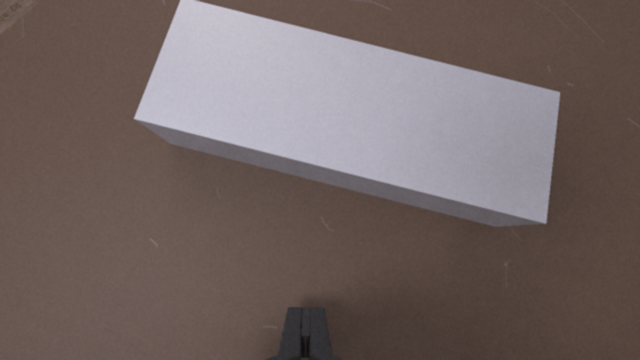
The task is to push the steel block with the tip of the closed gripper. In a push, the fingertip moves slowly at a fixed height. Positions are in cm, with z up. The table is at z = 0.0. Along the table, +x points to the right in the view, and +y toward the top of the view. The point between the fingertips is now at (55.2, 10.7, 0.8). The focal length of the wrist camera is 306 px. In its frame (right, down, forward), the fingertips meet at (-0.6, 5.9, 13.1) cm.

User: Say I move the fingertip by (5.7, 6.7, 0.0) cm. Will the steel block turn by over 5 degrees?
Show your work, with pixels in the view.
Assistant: The push goes from (305, 318) to (426, 166).
In the view, it goes mostly up.
The center of mass is at (349, 120). Projected to the push's height, it's at (347, 126).
The push's line passes right of the center of mass.
Pushing up, right of the center of mass, turns it counterclockwise.
Answer: Yes
